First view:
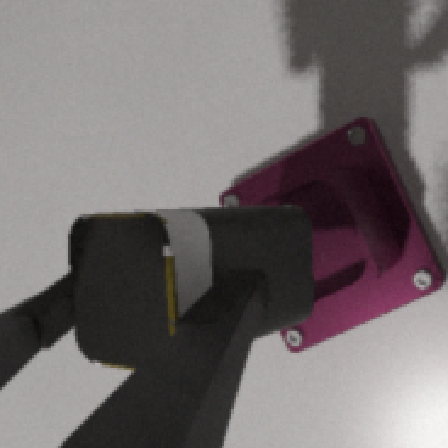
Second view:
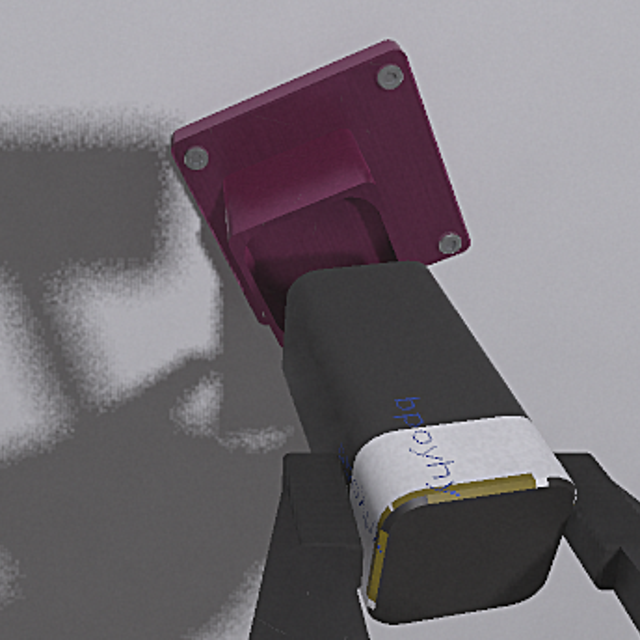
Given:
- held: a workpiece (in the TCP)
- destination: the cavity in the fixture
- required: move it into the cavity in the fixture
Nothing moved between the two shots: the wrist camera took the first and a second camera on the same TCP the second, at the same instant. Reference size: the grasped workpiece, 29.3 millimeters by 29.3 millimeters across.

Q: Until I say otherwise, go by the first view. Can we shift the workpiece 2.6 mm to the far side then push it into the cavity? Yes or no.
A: No. That move goes the wrong way. Swing the workpiece's tail end 6.3° toward the bottom of the picture and 6.6° to the near side, pivoting on its tip. Turn it 24.1° counterclockwise, as seen from its tail end. Shift the workpiece 2.6 mm to the near side. Then slide it straight in.
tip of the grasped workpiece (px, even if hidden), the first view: (265, 263)
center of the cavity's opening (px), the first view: (303, 246)
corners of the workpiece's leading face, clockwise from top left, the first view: (221, 209), (310, 207), (314, 320), (225, 314)
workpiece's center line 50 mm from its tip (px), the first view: (126, 290)
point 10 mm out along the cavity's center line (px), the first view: (290, 251)
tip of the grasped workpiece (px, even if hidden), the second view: (354, 322)
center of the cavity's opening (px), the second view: (325, 270)
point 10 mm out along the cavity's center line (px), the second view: (333, 295)
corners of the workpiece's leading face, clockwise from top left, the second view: (291, 273), (429, 259), (410, 366), (283, 381)
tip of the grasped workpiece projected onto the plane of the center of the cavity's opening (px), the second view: (336, 265)
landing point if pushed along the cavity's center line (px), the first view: (296, 250)
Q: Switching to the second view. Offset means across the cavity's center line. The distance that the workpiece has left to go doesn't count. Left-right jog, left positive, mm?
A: 2.6 mm
